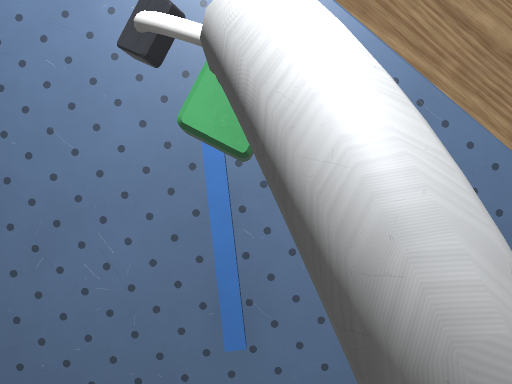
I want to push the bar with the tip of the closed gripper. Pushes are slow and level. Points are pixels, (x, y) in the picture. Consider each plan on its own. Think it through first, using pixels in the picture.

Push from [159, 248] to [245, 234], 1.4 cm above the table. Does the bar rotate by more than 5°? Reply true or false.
Center of mass: [221, 220]
Looking along the push, its line passes 1.5 cm right of the center of mass.
Pushing on the right turns it counterclockwise.
Answer: true

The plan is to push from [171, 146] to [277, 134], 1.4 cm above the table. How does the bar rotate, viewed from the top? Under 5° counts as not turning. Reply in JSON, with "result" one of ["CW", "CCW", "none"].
Center of mass: [221, 220]
Looking along the push, its line passes 6.7 cm left of the center of mass.
Pushing on the left turns it clockwise.
Answer: {"result": "CW"}

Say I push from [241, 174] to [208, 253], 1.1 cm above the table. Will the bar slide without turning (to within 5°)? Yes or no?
Center of mass: [221, 220]
The line of the push goes through the center of mass.
That leaves almost no lever to turn it.
Answer: Yes
